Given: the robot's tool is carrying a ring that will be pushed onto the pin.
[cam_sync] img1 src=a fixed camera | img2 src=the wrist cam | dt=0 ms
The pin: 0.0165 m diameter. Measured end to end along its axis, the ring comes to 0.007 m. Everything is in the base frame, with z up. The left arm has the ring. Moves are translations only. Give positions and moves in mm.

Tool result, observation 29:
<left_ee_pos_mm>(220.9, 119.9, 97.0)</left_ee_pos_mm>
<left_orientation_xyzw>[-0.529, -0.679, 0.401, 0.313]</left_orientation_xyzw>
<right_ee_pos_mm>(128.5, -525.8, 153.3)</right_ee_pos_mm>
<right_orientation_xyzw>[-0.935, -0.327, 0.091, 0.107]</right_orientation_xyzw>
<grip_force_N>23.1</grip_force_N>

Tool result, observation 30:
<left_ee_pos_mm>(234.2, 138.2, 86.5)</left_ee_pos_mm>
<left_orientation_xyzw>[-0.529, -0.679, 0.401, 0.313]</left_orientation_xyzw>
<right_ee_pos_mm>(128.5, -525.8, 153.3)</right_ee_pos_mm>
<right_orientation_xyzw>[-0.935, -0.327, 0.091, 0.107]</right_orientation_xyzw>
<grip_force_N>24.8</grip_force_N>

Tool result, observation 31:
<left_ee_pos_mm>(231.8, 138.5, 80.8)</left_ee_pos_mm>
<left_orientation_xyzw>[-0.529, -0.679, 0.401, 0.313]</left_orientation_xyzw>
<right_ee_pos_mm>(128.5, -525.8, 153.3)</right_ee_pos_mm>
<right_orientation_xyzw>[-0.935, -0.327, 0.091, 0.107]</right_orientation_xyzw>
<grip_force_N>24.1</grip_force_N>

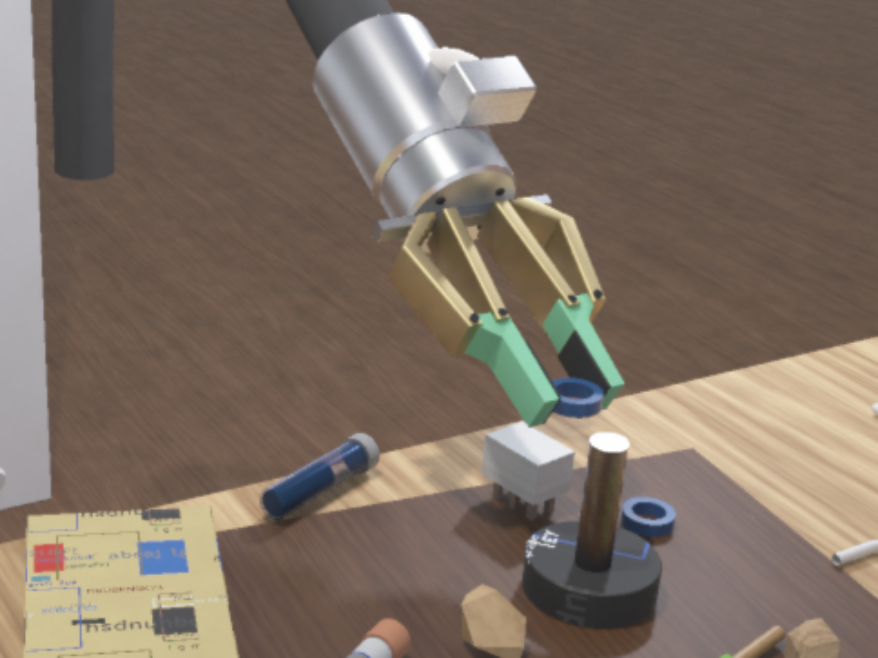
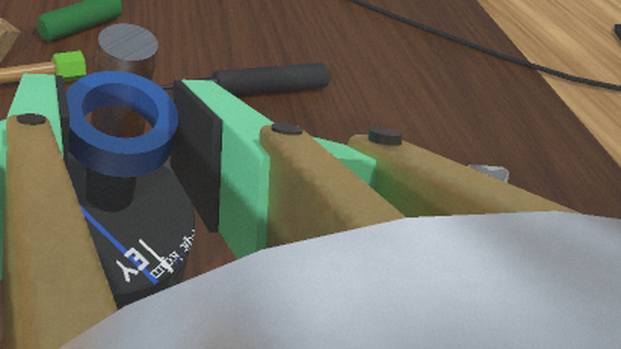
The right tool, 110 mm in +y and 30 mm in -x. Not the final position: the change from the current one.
(-30.0, 110.0, 0.0)
